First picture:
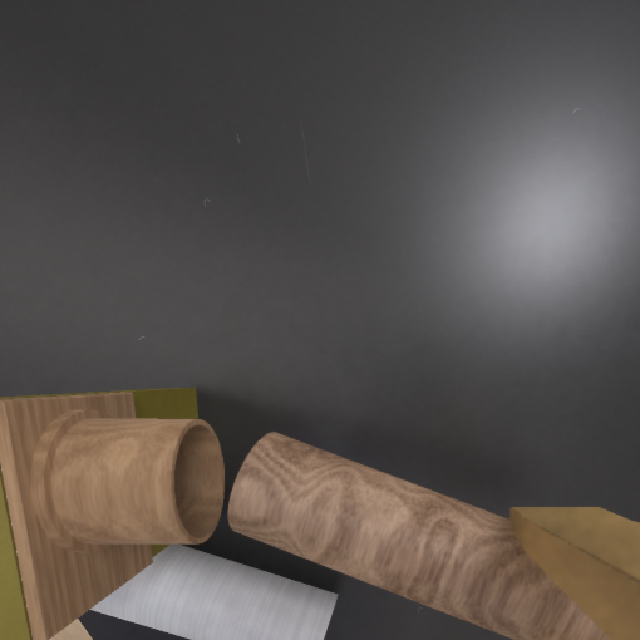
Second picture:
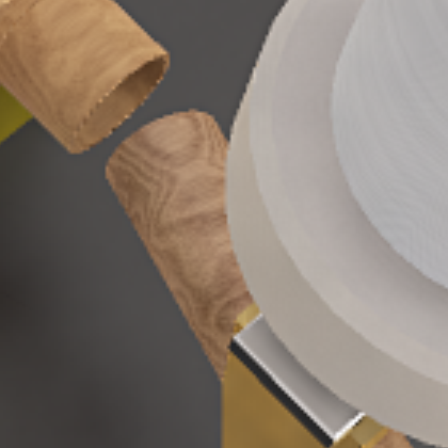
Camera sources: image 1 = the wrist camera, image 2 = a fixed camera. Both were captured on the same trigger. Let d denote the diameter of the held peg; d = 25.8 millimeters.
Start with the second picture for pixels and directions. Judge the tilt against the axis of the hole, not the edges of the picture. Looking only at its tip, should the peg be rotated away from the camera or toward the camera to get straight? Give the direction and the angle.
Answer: Toward the camera, 16°

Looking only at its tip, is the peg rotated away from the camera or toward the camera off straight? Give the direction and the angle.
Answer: Away from the camera, 16°

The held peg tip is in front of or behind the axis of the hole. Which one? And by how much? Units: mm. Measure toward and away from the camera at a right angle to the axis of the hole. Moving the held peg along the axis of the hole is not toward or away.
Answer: behind, 1 mm

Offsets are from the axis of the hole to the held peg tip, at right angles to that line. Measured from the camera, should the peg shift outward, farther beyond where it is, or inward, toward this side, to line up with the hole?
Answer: Inward

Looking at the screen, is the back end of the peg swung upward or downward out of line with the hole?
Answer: downward

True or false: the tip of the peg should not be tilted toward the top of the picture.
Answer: True
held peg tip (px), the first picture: (257, 482)
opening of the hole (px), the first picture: (201, 481)
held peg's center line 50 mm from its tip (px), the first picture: (451, 555)
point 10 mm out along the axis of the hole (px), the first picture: (243, 481)
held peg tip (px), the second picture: (160, 149)
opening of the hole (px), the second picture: (119, 104)
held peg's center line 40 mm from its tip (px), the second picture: (249, 301)
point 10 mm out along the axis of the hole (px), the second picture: (152, 136)
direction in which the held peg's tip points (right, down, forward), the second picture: [-0.35, -0.76, 0.56]
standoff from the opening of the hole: 13 mm
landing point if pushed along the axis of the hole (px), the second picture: (117, 107)
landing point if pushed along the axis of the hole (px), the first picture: (203, 481)

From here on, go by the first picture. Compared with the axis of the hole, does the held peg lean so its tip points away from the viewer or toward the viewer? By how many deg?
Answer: away, 5°

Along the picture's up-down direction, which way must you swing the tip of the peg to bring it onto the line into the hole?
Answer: Downward
